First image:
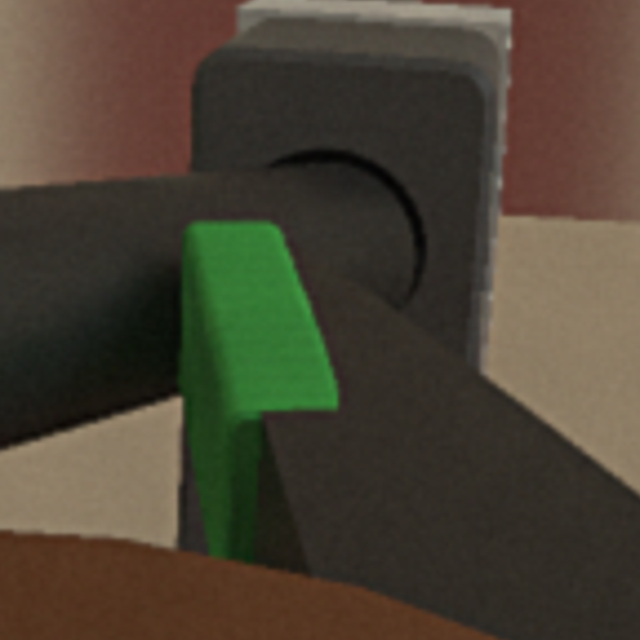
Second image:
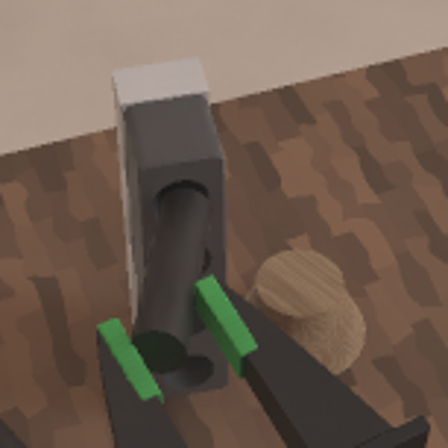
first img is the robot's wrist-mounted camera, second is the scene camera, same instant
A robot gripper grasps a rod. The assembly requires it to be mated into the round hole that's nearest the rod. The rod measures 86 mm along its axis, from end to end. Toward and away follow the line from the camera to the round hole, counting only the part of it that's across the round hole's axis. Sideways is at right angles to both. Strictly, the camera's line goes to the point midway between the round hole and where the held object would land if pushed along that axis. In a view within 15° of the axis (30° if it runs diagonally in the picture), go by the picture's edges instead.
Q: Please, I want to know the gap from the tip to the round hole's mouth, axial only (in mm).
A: 4.9
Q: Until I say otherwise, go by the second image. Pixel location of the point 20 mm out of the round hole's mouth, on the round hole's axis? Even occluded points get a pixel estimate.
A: (190, 235)
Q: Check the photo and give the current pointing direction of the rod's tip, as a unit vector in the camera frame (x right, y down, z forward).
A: [0.14, -0.55, 0.82]
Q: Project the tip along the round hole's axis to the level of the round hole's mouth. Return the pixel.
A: (183, 200)
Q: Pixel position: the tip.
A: (185, 208)
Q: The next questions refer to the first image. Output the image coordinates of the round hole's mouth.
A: (325, 247)
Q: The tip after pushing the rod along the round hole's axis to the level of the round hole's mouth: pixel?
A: (334, 245)
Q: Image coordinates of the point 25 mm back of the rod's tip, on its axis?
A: (233, 273)
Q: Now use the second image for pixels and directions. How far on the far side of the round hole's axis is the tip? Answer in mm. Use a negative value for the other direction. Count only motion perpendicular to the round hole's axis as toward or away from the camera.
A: -0.2
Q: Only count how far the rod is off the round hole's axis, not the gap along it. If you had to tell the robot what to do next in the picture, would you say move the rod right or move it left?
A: I'd say move it left.
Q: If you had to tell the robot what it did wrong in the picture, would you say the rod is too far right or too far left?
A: I'd say it's too far right.
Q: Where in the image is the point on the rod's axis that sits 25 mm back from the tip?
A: (178, 247)
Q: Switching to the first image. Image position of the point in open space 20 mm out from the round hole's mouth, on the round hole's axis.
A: (304, 288)
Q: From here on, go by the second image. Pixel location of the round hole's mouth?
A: (181, 201)
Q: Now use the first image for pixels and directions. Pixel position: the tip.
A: (329, 254)
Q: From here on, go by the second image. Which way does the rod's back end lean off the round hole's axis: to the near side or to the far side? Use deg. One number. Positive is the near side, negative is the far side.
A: 10
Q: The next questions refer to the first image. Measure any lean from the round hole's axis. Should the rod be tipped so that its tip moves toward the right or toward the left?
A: Its tip should move toward the left.
